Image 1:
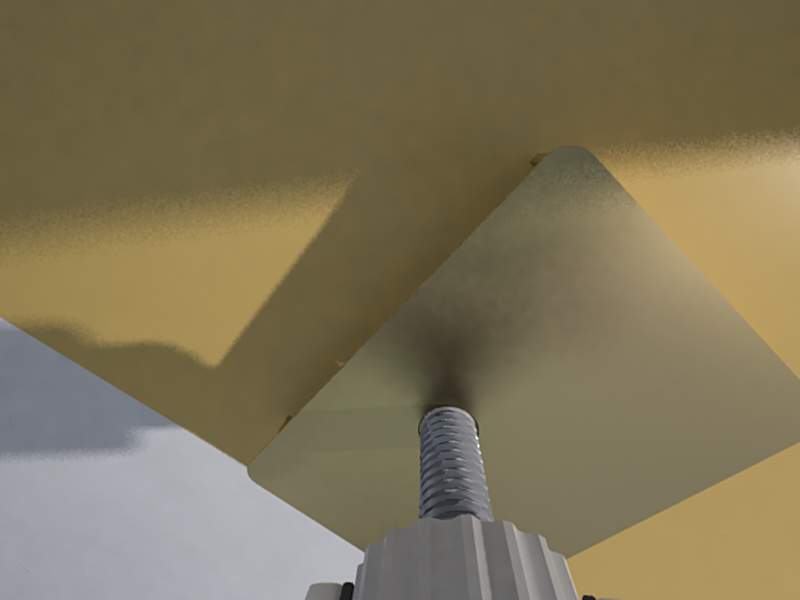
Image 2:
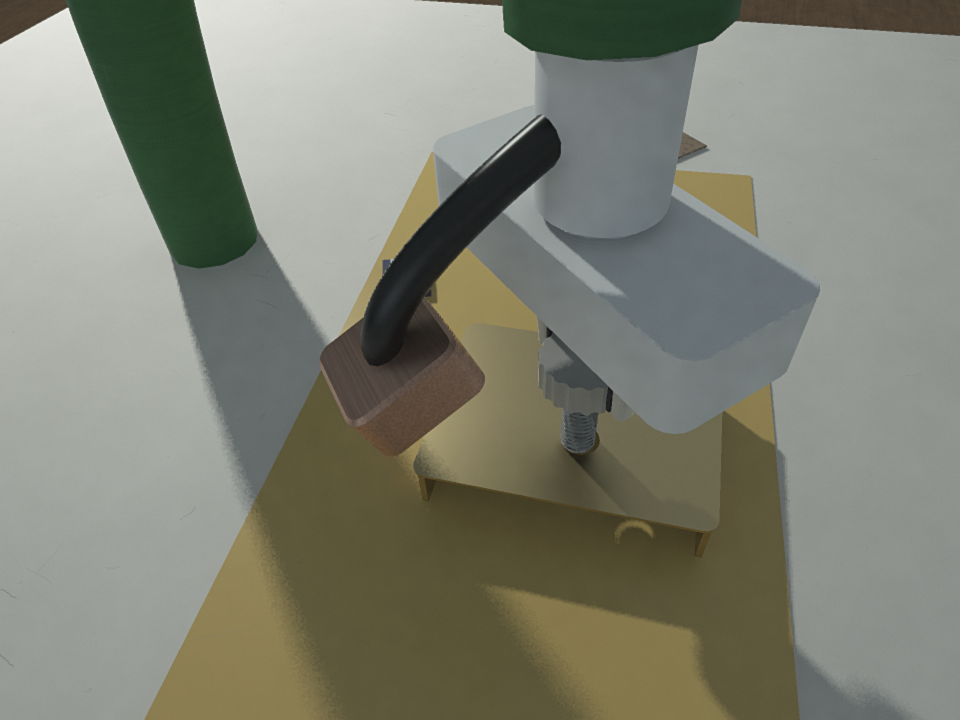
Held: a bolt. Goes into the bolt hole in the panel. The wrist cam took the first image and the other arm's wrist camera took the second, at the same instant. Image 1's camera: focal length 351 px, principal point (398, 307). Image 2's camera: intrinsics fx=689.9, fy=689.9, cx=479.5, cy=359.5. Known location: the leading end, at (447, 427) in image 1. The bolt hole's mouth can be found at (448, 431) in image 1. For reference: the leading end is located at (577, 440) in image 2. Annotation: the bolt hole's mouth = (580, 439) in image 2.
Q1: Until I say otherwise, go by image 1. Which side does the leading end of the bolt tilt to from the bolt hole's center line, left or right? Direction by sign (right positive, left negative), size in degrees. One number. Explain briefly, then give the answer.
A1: Leading end at (447, 427)
30 mm back along its center line: (456, 532)
If it were straight, that would be at (452, 529)
The difference has a component of 4.4 px right
At about 4.9 px/mm, that's 4.4 / 4.9 = 0.9 mm
Its back end leans asin(0.9 / 30) = 2° that way, so its leading end points left
Final answer: -2
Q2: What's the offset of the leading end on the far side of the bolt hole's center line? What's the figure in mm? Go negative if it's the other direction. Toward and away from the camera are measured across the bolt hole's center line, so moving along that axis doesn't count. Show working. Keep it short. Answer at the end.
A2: Image 1: leading end at (447, 427), bolt hole at (448, 431)
Image 2: leading end at (577, 440), bolt hole at (580, 439)
Let g be the gap along the axis, d the offset away from image 1's camera, and s the offset to the right in image 1
s ≈ -0.1 mm
In image 1 it looks -1.0 mm out along the axis: 0.68 g + 0.74 d = -1.0
In image 2 it looks -1.3 mm across the axis (right is positive): 0.75 d - 0.66 s = -1.3
Solving: g = 0.5 mm, d = -1.8 mm
Final answer: -1.8
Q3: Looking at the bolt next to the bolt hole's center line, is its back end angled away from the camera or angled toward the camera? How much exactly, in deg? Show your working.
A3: If it were straight, the bolt would be seen about 42° from end-on
It's seen about 44° from end-on
Its back end leans 44 - 42 = 2° away from the camera, so its leading end points toward the camera
Final answer: away, 2 deg
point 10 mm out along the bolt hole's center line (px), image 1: (449, 458)
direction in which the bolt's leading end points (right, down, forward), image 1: [0.07, -0.42, 0.91]
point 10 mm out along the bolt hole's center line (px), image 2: (581, 425)
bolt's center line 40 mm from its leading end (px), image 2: (583, 379)
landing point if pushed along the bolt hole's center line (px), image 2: (577, 441)
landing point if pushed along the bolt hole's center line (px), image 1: (447, 426)
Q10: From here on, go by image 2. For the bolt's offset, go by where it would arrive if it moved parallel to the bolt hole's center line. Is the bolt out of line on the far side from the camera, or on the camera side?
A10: On the camera side, 1.2 mm.
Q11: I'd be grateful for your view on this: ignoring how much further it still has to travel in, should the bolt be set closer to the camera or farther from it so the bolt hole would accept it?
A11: farther
